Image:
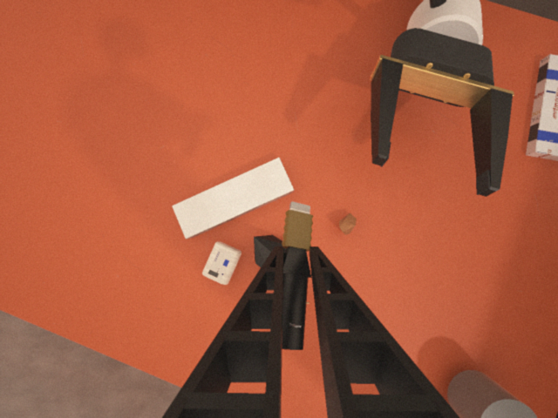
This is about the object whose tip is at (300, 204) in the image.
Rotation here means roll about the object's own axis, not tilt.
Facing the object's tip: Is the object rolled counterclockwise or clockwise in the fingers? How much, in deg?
Counterclockwise, 21.5°
